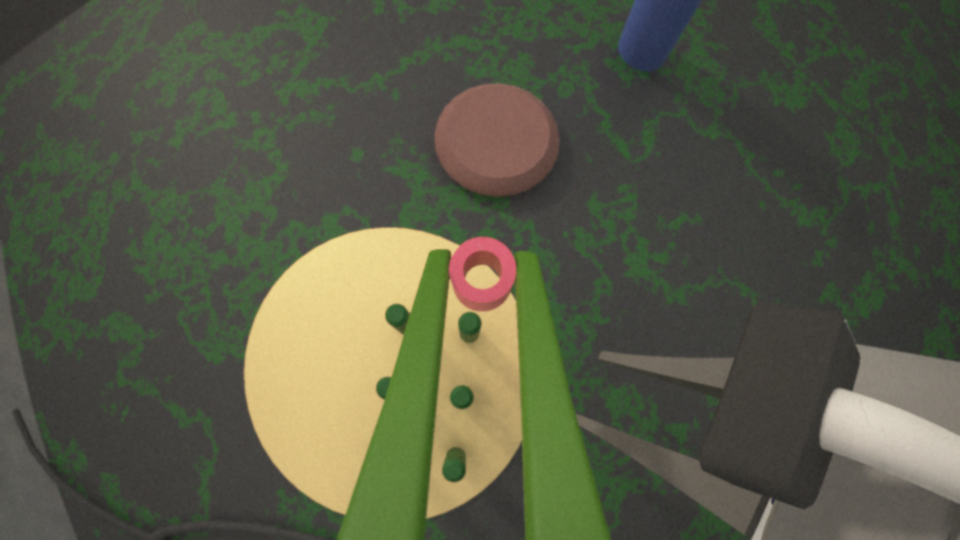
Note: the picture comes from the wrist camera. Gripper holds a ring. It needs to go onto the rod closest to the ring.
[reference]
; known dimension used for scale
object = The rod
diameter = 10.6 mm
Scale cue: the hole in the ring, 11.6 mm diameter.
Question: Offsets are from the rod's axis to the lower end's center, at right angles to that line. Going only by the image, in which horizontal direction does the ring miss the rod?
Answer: Rightward

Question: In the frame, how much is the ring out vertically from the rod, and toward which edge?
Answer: 6.4 mm, toward the top edge
